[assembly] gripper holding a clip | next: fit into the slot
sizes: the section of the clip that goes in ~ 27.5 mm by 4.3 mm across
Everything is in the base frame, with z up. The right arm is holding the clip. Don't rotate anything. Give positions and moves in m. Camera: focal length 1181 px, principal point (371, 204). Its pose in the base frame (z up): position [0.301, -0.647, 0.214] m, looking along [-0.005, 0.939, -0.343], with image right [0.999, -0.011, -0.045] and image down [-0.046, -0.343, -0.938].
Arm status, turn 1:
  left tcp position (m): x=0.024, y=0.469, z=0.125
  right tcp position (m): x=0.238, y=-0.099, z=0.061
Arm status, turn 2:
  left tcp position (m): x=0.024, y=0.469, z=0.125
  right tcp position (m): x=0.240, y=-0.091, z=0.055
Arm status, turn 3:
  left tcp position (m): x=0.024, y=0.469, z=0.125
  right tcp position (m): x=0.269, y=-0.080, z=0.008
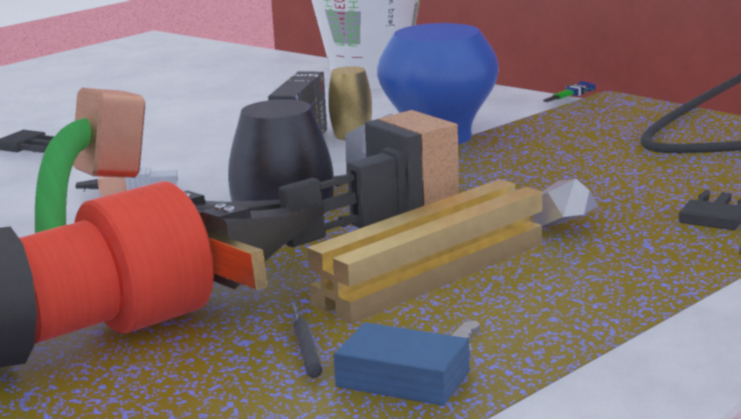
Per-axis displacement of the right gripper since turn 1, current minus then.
x=0.031, y=0.019, z=-0.053

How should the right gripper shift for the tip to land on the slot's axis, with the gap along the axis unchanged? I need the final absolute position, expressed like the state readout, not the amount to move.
x=0.269, y=-0.080, z=0.008
